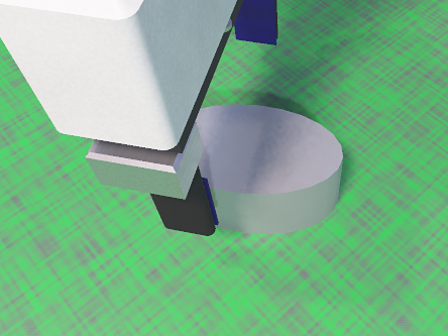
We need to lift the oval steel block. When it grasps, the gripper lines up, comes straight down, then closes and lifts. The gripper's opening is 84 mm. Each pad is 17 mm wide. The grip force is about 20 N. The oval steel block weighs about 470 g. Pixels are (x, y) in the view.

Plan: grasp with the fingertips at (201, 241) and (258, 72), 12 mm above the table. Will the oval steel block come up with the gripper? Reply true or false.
true
